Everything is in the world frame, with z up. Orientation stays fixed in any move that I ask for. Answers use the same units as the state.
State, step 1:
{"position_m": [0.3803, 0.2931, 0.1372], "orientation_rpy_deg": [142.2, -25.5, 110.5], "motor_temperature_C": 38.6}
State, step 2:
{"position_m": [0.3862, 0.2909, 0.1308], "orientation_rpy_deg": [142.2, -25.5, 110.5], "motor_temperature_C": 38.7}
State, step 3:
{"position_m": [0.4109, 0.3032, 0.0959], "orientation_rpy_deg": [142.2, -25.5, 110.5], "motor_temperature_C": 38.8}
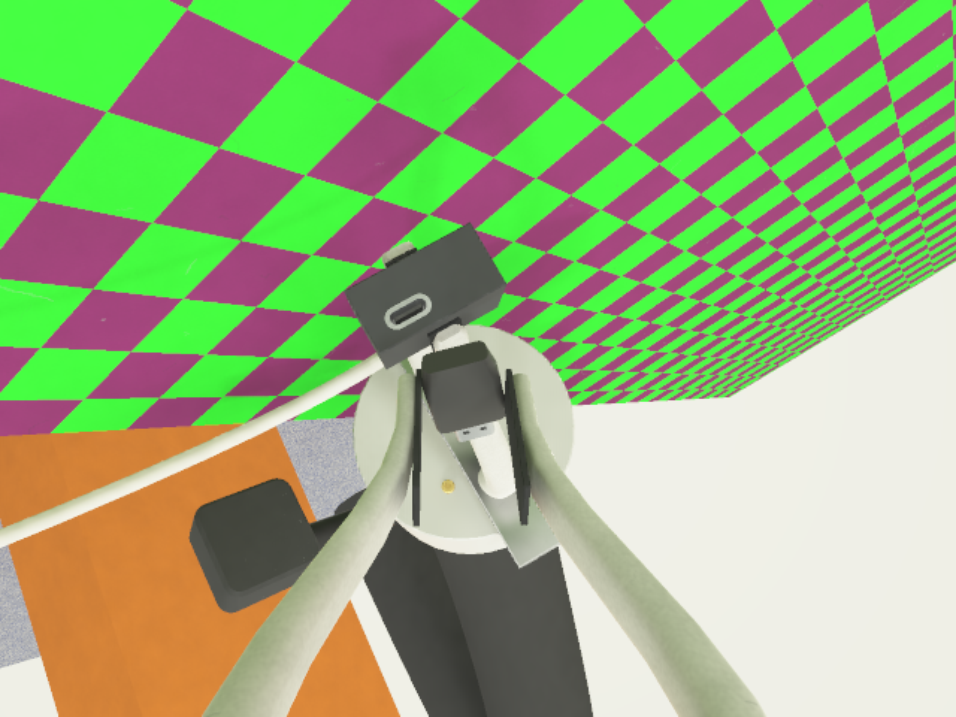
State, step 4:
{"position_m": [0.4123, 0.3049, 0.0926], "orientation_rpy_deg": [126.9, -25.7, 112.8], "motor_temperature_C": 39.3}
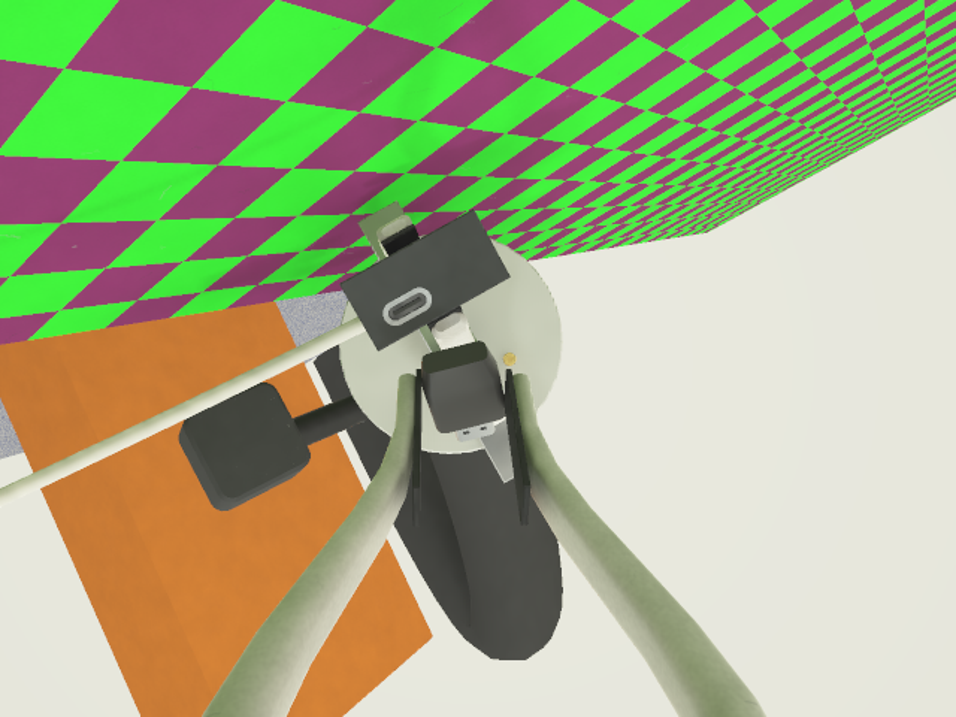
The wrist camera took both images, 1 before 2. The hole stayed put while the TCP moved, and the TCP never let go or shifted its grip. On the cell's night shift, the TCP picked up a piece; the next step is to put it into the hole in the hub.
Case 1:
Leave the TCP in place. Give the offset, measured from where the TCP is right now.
[0.0000, 0.0000, 0.0000]
